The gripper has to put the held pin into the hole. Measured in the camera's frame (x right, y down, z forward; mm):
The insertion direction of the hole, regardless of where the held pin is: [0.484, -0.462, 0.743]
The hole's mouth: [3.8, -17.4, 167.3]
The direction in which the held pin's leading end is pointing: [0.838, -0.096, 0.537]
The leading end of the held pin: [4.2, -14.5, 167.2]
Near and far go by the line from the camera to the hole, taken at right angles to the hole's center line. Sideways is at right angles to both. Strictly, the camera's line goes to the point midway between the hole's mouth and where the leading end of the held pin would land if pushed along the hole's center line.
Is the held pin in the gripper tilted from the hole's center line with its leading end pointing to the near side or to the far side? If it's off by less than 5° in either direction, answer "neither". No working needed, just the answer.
Near side
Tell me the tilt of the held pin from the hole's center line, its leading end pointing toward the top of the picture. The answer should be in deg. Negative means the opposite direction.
-30
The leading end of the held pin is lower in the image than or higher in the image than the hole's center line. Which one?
Lower
